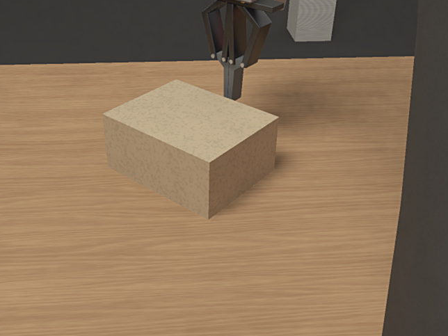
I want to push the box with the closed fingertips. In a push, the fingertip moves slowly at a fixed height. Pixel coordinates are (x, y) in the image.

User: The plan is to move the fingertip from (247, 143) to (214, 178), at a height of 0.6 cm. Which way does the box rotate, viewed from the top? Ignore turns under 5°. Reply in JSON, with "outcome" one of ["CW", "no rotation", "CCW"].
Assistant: {"outcome": "CW"}
